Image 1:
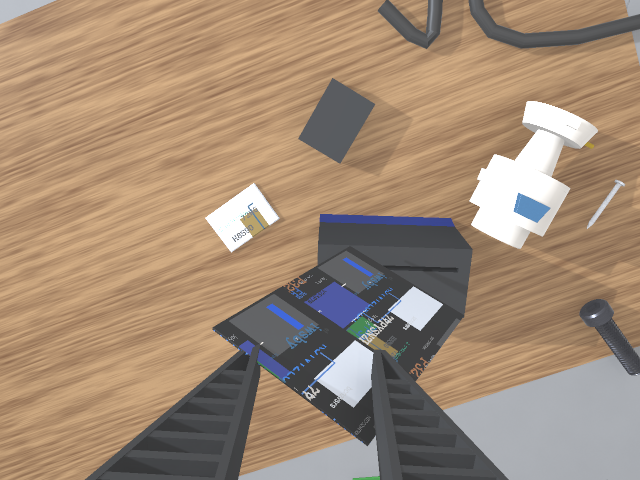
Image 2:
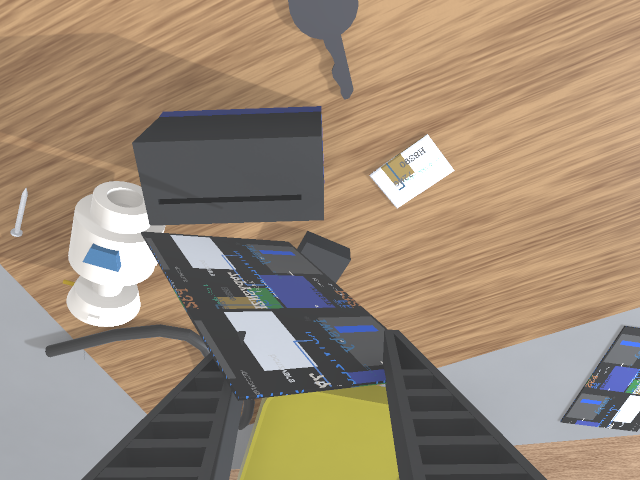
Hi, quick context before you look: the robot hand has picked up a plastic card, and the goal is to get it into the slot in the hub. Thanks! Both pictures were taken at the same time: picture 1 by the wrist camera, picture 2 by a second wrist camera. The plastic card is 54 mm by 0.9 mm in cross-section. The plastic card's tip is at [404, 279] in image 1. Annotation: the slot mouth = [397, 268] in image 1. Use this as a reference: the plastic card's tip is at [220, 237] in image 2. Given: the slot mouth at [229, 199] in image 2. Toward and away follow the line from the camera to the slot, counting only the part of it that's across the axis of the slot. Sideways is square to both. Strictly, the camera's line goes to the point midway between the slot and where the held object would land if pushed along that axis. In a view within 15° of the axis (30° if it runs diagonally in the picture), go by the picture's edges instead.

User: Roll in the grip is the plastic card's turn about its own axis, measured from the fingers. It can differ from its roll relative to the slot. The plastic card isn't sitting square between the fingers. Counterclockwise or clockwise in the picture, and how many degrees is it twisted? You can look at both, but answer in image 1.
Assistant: Clockwise, 18°
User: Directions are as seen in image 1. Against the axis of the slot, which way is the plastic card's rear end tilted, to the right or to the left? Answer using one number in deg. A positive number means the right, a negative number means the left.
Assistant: -27
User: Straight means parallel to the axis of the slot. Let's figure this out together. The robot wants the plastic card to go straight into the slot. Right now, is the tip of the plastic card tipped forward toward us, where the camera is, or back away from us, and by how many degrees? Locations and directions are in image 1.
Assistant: Back away from us, 11 degrees.
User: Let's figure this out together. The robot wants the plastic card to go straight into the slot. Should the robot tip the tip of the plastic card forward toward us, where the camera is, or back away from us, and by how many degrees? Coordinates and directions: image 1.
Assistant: Forward toward us, 11 degrees.
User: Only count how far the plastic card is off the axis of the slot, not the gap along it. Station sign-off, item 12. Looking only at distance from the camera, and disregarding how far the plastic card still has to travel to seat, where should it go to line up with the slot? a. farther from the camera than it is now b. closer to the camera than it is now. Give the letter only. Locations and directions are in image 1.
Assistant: a
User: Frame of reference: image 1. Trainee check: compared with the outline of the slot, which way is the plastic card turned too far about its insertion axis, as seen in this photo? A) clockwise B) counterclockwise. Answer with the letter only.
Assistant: A
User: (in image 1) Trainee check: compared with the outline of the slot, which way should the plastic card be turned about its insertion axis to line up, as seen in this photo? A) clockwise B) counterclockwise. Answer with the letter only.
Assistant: B
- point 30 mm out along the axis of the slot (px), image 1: [406, 295]
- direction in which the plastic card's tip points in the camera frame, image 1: [0.50, -0.27, 0.82]
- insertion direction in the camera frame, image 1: [0.01, -0.31, 0.95]
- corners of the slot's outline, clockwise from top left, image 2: [158, 199], [300, 194], [301, 199], [159, 204]
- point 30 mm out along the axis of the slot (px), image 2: [215, 235]
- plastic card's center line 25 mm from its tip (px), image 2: [247, 268]
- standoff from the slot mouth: 23.9 mm
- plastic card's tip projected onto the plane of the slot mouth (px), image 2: [231, 209]
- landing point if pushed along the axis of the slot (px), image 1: [397, 259]
